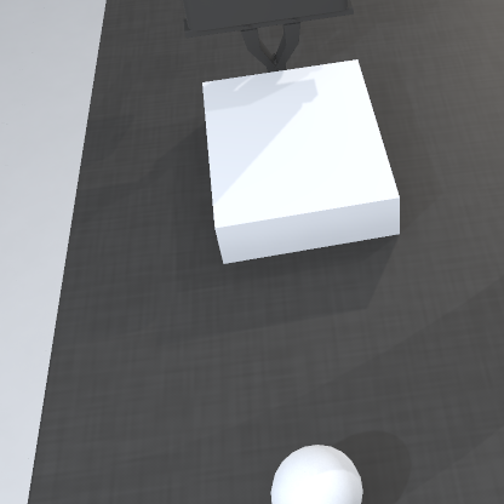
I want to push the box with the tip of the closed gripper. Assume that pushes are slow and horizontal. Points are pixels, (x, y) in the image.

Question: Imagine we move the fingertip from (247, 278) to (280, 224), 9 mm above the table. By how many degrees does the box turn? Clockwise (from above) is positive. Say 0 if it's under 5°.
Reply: 0
